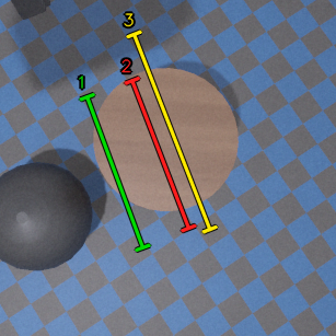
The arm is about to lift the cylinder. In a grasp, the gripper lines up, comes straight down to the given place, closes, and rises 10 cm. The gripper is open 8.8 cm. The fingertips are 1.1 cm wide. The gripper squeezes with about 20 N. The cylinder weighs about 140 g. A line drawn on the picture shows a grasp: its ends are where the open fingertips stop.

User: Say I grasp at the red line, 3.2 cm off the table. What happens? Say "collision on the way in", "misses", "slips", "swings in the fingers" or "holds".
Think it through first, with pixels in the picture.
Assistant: Open fingertips: (132, 80) and (188, 228)
Way in: clear.
The fingers overlap it by 4.5 cm from their tips.
Width at the pads: 6.1 cm
Once gripped, the pads press on it head-on.
Weight: about 140 g
Center of mass: (158, 151), 0.1 cm horizontally from the middle of where it's gripped
The pads can hold that.
Answer: holds
